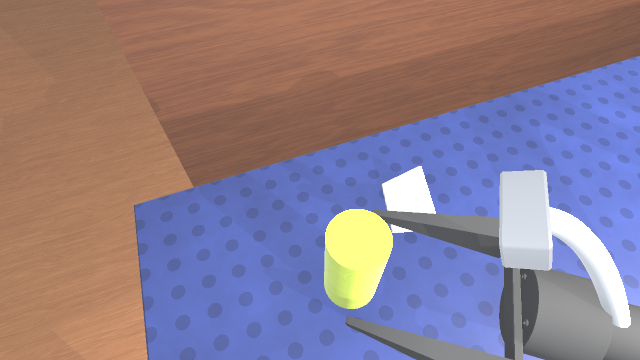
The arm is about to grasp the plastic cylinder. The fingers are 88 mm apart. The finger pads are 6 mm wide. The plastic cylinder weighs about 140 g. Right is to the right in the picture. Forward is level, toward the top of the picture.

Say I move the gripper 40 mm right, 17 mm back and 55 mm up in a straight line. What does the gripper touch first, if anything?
Nothing
